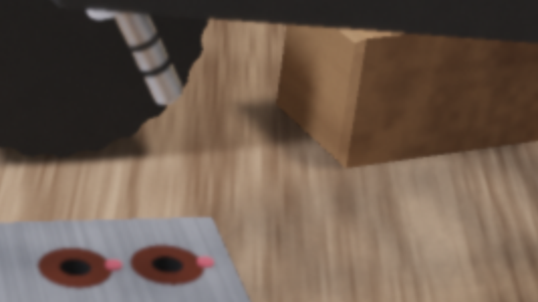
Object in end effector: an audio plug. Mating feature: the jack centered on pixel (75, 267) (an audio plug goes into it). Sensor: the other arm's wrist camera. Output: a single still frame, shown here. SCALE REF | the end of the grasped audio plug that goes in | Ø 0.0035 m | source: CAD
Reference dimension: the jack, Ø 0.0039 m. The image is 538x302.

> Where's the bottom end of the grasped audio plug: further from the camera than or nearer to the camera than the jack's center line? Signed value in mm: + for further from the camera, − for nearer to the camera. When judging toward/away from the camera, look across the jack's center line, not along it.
+4.5
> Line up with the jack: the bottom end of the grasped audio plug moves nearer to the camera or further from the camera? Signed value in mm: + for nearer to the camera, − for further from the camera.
+4.5
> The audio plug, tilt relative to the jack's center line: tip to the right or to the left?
right
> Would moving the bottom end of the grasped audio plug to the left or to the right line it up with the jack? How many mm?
left, 9.6 mm
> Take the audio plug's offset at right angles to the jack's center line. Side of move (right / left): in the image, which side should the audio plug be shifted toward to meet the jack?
Left
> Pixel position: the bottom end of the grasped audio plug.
(171, 98)
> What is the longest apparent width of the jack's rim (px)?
32 px
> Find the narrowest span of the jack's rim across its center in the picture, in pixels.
17 px
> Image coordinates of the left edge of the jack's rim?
(59, 266)
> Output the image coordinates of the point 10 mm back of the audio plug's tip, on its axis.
(137, 27)
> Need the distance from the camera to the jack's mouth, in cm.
19.1 cm
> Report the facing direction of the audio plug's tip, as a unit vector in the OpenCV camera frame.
[0.42, 0.82, 0.38]
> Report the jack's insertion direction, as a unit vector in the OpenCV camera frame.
[-0.06, 0.90, 0.43]
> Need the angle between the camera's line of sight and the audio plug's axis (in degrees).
65°
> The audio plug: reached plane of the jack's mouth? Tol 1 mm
no
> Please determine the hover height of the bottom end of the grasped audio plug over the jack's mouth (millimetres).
21.6 mm
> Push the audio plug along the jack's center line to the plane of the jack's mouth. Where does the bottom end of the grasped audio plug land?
(155, 255)
